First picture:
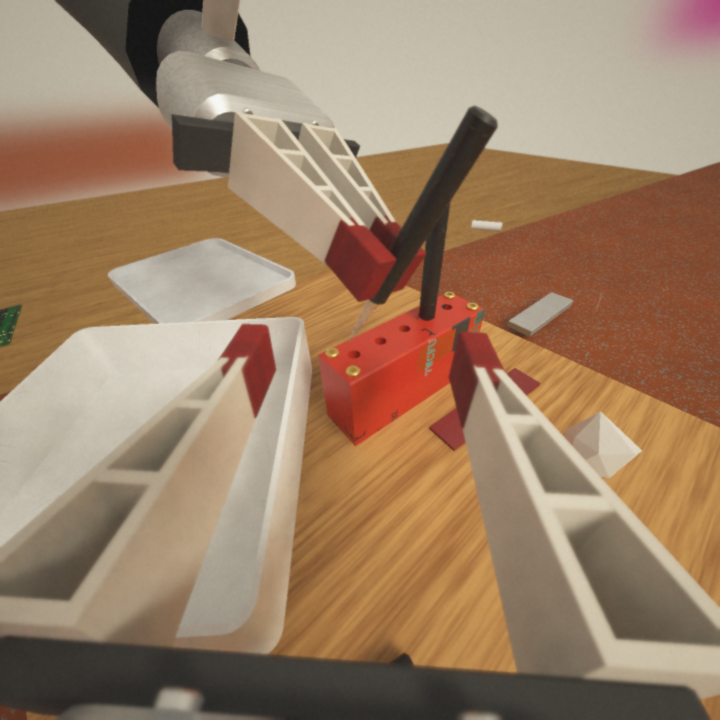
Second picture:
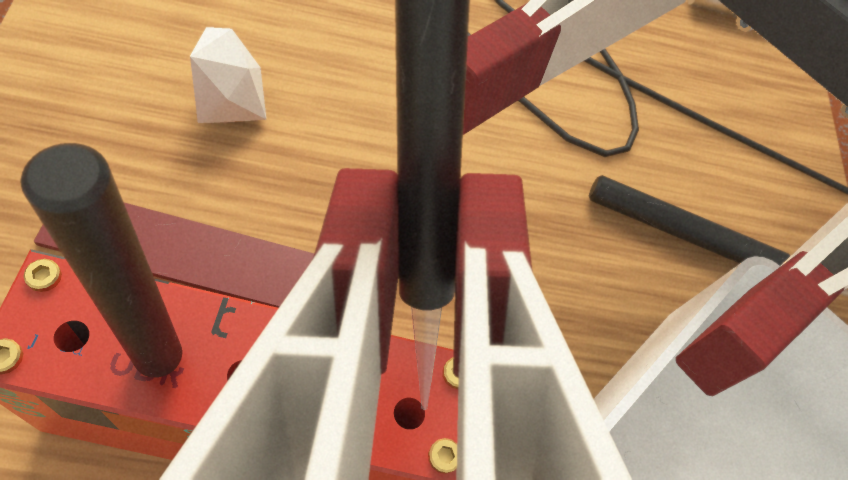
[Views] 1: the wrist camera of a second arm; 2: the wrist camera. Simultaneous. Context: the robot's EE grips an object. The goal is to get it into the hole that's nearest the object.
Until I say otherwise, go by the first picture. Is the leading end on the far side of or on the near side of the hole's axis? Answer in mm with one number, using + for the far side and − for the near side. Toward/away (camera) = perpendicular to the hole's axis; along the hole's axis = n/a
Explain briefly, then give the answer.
The first picture: leading end at [349, 340], hole at [354, 354]
The second picture: leading end at [424, 407], hole at [409, 413]
Let g be the gap along the axis, d the offset away from the first picture's camera, and s the offset to the right in the first picture
s ≈ -1.7 mm
In the first picture it looks 6.9 mm out along the axis: 0.77 g + 0.64 d = 6.9
In the second picture it looks 2.6 mm out along the axis: 0.27 g - 0.95 d + 0.16 s = 2.6
Solving: g = 9.3 mm, d = -0.4 mm
Answer: -0.4
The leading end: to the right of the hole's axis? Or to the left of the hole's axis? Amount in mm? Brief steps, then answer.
Leading end at [349, 340], hole at [354, 354]
Gap along the axis ≈ 9.3 mm
Pushed straight in, it lands at [350, 355]
Its miss has a component of 3.4 px left
Scale that way ≈ 1.96 px/mm
Offset = 3.4 / 1.96 = 1.7 mm
Answer: 1.7 mm left
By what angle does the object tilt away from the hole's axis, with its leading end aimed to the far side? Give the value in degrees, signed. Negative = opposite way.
13
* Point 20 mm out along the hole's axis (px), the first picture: [352, 321]
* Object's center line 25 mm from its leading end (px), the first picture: [370, 305]
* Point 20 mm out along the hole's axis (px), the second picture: [427, 388]
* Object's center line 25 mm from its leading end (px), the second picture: [426, 314]
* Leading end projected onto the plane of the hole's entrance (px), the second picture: [416, 418]
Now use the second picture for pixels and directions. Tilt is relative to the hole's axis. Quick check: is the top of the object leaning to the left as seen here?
Yes.
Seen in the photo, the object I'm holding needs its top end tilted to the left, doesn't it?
No
